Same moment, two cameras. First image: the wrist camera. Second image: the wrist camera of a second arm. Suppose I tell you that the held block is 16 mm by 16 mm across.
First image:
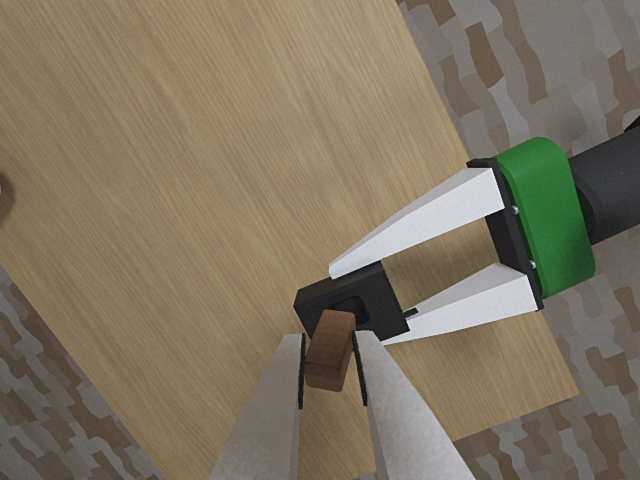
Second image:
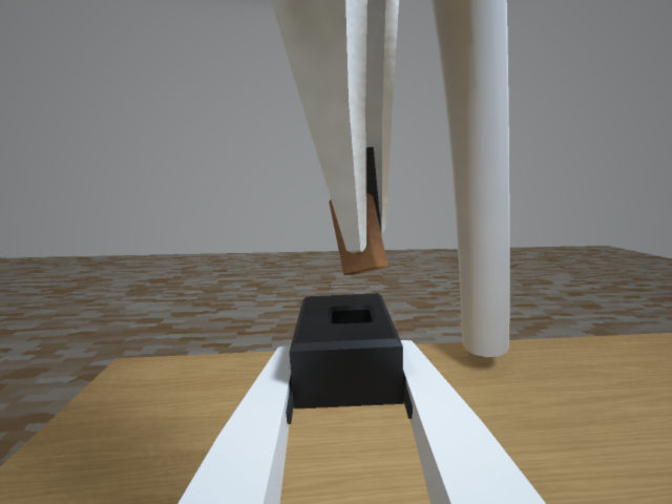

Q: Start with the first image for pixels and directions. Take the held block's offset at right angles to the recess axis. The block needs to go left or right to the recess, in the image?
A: Right
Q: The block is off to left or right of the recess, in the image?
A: Left
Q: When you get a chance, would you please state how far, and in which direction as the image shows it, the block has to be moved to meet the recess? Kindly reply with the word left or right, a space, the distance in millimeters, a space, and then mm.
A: right 5.3 mm
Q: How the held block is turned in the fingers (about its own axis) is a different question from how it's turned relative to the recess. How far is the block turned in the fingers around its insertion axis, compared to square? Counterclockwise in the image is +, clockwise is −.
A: 4°
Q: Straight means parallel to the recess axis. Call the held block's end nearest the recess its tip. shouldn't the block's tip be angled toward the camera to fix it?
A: no
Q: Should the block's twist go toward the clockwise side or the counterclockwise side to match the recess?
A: counterclockwise
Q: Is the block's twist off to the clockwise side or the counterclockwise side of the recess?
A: clockwise
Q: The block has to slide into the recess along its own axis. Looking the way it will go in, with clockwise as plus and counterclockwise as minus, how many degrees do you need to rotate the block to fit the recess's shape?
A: -21°
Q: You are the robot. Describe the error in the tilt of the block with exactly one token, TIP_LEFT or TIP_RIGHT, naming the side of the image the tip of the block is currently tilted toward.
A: TIP_RIGHT
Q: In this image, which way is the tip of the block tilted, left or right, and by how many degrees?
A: Right, 14 degrees
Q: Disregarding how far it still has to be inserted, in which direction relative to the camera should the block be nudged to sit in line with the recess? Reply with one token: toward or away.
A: away
